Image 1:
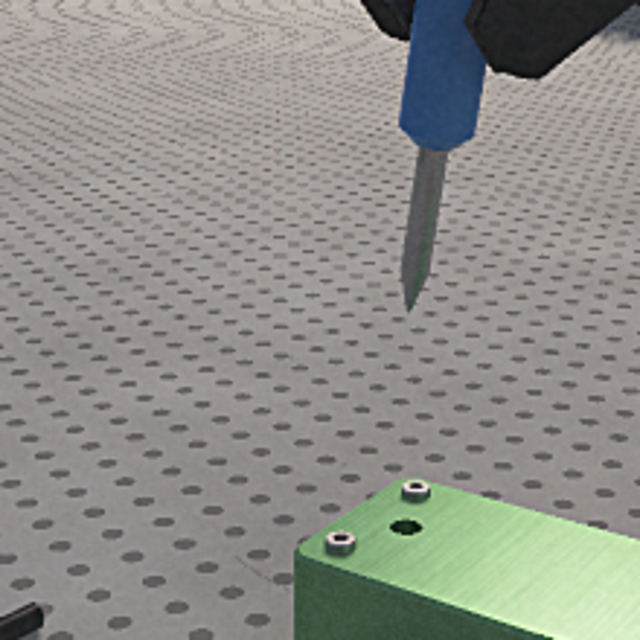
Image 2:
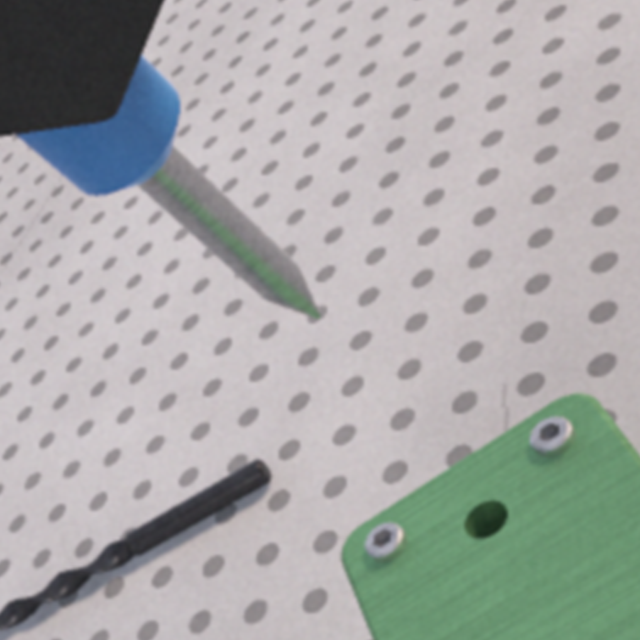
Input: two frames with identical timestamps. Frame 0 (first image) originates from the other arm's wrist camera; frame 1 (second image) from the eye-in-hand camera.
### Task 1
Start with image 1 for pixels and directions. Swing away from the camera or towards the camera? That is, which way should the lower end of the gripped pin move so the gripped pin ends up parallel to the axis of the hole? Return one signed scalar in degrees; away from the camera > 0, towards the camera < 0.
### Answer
-9
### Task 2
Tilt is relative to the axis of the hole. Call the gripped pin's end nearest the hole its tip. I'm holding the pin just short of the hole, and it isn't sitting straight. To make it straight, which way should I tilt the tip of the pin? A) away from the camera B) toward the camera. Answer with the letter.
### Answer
B
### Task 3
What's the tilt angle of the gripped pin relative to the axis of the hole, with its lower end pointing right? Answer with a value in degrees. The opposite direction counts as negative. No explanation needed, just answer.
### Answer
-7
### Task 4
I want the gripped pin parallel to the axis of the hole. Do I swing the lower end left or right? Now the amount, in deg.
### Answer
7° right
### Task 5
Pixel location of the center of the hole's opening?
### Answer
[406, 527]
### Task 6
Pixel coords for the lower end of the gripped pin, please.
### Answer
[408, 311]
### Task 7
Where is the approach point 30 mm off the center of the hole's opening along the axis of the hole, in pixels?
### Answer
[408, 317]
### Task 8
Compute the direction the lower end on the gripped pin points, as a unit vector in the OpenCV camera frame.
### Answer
[-0.12, 0.93, 0.34]
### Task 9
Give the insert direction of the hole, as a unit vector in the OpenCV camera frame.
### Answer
[0.00, 0.98, 0.18]
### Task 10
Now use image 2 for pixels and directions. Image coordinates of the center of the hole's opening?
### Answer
[485, 519]
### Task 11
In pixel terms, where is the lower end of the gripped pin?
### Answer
[318, 316]
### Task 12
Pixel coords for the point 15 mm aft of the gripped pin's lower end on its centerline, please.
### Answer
[216, 221]
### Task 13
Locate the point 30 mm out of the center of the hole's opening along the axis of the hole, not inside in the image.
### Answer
[323, 322]
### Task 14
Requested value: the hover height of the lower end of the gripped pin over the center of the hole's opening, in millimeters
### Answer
30.9
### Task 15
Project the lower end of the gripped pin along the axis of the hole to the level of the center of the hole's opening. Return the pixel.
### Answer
[486, 520]
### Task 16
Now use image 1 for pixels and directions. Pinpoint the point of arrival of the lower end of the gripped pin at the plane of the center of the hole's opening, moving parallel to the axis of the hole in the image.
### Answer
[406, 527]
